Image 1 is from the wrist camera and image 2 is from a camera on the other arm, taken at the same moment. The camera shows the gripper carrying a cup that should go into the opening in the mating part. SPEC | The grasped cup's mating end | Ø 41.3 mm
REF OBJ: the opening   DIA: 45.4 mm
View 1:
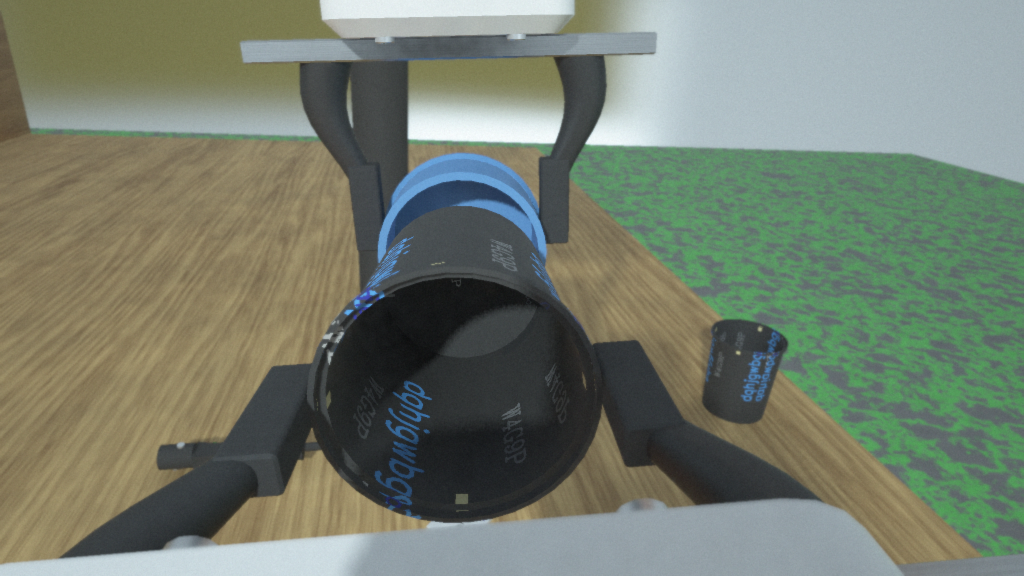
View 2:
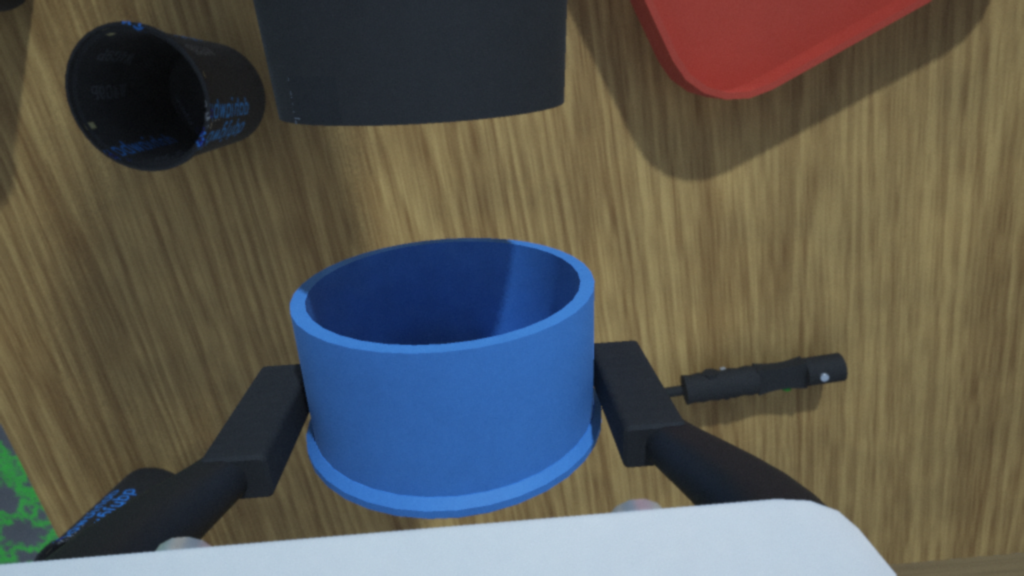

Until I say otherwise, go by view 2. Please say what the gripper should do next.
It's lined up and straight, so push it straight in.
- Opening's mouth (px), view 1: (462, 256)
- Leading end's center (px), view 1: (462, 286)
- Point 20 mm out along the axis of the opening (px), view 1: (461, 279)
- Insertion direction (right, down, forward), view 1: [-0.06, -0.35, 0.93]
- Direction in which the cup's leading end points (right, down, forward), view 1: [-0.06, -0.35, 0.94]
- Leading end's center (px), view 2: (425, 107)
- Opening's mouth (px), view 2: (445, 282)
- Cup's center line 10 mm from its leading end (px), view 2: (418, 34)
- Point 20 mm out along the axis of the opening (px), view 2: (434, 163)
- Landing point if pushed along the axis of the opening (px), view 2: (441, 285)
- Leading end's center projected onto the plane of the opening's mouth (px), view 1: (464, 251)

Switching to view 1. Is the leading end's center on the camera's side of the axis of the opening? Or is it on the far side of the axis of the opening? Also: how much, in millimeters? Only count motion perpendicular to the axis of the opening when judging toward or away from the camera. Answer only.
Camera's side, 1.4 mm

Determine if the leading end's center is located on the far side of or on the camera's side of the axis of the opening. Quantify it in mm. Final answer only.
Camera's side, 1.4 mm
